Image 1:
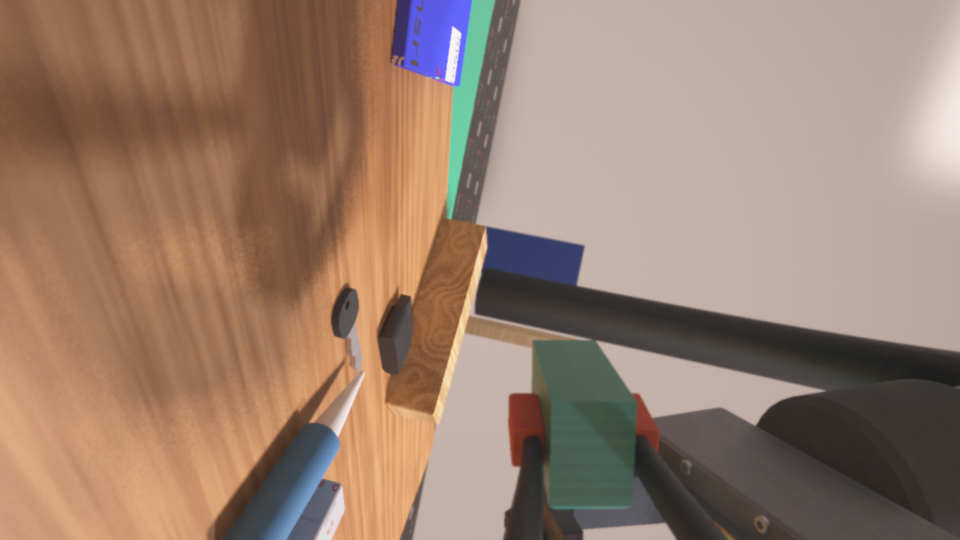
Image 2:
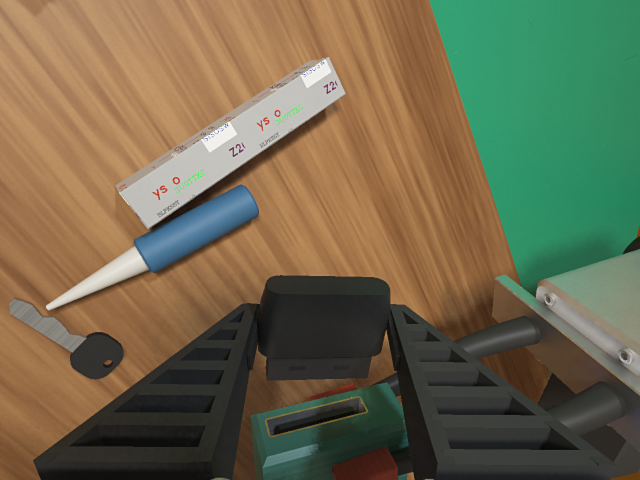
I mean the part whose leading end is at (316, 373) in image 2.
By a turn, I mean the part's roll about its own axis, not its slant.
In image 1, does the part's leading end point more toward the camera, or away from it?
toward
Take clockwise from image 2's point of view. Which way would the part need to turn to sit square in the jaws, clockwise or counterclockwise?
clockwise
